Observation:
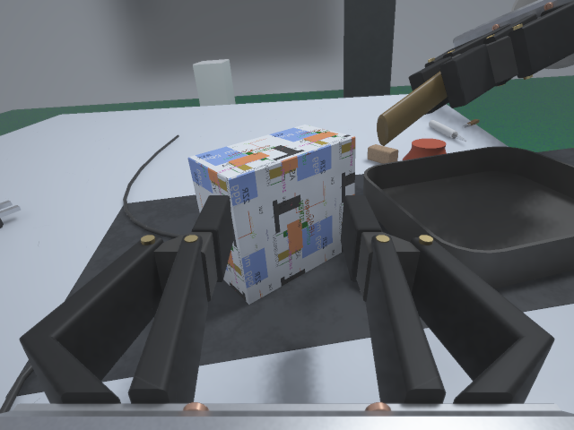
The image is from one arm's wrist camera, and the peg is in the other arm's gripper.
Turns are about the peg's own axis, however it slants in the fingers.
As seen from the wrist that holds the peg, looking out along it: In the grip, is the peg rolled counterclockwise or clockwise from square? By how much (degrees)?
counterclockwise, 28°
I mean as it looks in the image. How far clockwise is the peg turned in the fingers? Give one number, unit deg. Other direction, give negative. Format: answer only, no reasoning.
28
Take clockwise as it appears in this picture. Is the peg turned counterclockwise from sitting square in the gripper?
no
